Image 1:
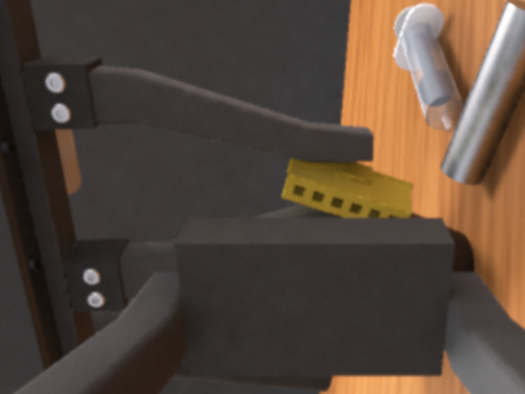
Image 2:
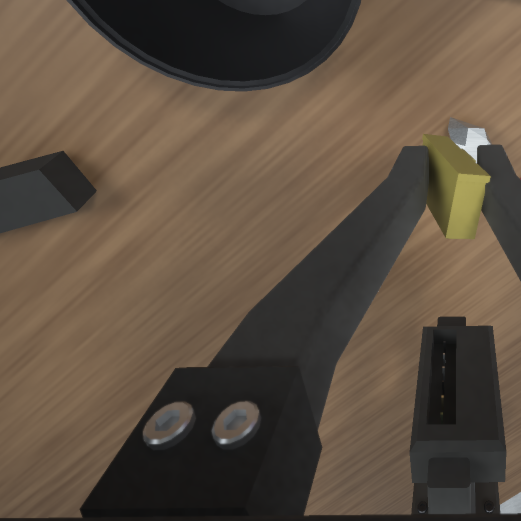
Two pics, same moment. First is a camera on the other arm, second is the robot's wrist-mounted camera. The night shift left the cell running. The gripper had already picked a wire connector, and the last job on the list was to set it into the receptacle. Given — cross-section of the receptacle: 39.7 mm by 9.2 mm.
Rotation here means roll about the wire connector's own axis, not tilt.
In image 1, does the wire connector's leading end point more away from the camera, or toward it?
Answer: toward
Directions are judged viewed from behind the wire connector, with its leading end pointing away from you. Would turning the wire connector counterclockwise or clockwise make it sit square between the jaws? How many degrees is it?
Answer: clockwise, 17.8°
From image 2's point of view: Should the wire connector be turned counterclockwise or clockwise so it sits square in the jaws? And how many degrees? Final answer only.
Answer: clockwise, 17.8°
